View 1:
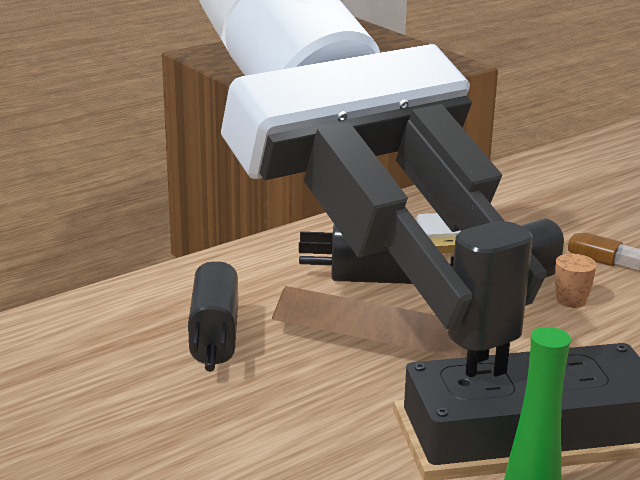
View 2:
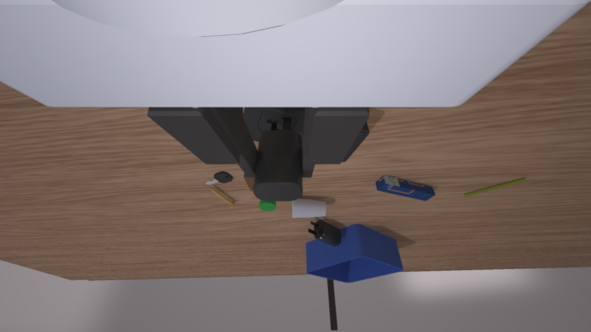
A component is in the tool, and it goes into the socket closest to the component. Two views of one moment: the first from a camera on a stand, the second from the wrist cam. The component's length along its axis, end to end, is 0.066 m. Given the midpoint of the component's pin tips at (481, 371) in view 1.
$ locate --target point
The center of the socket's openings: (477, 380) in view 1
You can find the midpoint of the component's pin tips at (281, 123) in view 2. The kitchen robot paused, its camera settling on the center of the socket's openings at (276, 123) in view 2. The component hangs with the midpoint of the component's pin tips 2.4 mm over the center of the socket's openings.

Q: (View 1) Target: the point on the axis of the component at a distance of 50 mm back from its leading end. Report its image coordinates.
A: (491, 269)
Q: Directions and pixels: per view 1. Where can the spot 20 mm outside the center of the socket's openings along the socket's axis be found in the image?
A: (481, 341)
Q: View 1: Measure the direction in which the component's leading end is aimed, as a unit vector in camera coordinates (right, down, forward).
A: [-0.02, 0.90, 0.45]
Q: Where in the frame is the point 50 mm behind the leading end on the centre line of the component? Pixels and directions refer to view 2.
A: (278, 173)
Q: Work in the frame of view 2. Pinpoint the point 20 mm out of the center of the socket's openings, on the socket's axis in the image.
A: (275, 141)
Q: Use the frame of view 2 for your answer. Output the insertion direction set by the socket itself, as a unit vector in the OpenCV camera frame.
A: [0.00, -0.79, 0.61]
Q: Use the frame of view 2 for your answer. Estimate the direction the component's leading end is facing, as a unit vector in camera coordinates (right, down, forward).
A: [0.00, -0.79, 0.61]
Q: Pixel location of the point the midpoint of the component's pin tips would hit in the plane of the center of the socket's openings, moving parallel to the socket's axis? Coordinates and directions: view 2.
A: (281, 121)
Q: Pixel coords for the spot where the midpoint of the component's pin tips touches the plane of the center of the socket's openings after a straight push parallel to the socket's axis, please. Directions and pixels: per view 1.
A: (481, 375)
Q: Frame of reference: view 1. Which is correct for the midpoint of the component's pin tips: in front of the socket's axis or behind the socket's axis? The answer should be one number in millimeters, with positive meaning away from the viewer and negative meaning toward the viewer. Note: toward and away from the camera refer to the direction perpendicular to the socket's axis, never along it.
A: 4.5
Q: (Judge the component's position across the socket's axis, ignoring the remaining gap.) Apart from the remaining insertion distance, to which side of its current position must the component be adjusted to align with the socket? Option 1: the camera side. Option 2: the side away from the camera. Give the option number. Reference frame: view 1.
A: 1
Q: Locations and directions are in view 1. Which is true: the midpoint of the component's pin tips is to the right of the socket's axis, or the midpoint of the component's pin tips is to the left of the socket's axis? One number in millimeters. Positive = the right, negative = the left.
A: 1.4
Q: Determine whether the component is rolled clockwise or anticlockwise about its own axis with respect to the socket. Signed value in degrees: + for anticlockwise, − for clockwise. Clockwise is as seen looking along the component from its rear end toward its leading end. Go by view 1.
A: 20
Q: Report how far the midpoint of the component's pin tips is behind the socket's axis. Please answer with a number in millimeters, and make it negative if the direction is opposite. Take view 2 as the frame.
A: -2.8
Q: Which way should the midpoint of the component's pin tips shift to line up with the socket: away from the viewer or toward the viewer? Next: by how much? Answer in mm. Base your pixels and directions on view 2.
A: Away, 2.8 mm
